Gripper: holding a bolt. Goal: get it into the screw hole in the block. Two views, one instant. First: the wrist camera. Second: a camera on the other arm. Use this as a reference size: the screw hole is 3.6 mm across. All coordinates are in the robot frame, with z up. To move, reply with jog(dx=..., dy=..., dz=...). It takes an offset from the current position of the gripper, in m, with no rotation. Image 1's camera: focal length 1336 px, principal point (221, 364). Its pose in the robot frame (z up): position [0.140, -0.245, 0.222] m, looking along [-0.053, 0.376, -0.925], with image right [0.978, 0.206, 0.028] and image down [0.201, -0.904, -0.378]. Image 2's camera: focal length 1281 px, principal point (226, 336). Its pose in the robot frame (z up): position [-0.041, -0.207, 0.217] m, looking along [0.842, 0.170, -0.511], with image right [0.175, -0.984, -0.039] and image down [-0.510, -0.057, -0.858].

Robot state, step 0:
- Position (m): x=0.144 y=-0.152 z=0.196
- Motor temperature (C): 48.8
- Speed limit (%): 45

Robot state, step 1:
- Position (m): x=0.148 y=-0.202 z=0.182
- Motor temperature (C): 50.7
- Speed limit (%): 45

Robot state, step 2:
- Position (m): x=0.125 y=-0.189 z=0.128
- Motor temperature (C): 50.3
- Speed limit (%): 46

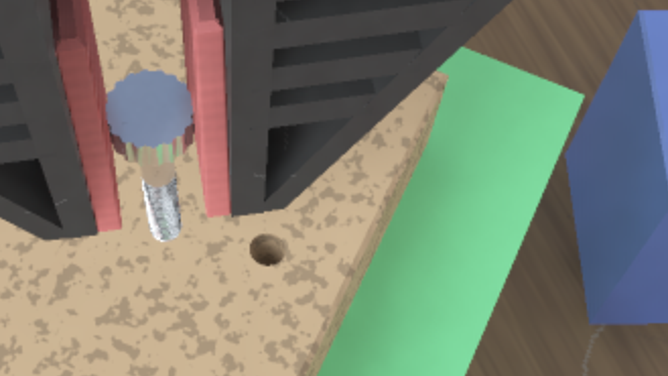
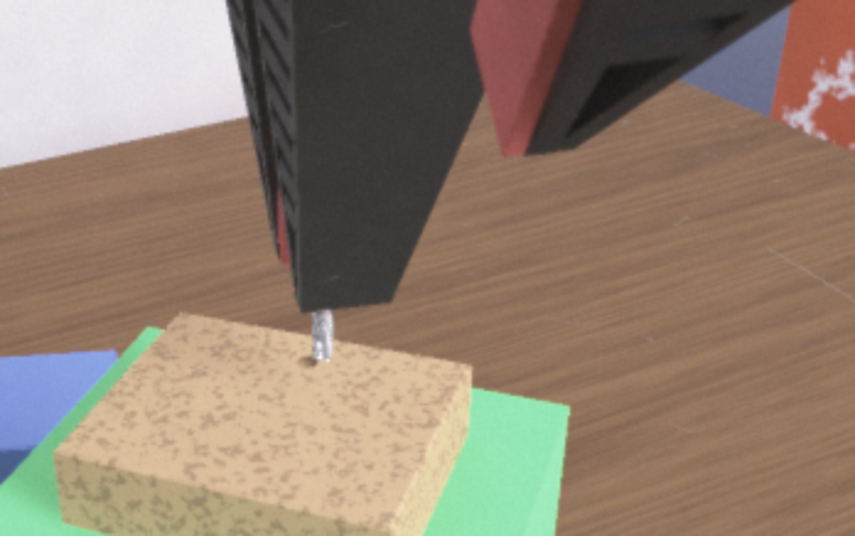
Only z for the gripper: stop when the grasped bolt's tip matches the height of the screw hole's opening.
jog(dx=0.000, dy=0.000, dz=-0.007)
